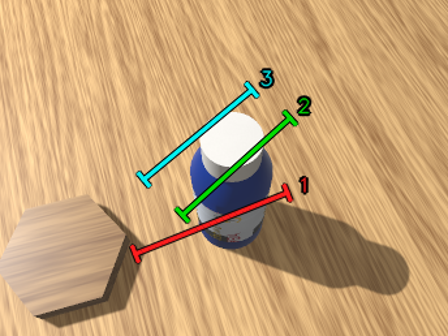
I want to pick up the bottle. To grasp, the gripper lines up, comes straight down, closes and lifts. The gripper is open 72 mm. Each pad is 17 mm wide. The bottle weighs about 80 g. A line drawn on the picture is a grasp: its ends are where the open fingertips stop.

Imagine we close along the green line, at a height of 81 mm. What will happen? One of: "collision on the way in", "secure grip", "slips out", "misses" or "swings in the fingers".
secure grip
